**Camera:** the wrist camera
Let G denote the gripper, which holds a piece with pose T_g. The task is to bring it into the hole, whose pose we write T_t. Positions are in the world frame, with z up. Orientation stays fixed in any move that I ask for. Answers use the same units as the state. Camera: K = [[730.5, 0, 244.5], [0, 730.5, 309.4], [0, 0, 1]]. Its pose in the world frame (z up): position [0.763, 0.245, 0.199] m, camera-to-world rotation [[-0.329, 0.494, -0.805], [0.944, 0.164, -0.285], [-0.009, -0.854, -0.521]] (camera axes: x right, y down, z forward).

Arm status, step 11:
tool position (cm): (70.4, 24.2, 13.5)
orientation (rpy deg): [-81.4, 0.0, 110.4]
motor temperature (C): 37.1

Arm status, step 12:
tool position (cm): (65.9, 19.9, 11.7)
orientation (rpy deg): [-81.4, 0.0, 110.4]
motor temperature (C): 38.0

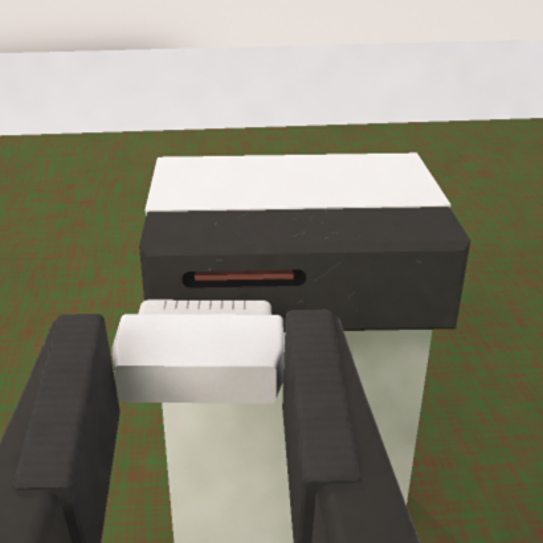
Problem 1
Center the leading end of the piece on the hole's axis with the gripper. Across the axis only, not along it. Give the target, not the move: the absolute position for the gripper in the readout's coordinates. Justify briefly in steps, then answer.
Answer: Now at (65.9, 19.9, 11.7)
Move by (-0.3, 0.8, 0.1)
x: 65.9 - 0.3 = 65.6
y: 19.9 + 0.8 = 20.7
z: 11.7 + 0.1 = 11.8
So: (65.6, 20.7, 11.8)
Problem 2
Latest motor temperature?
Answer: 38.0 C
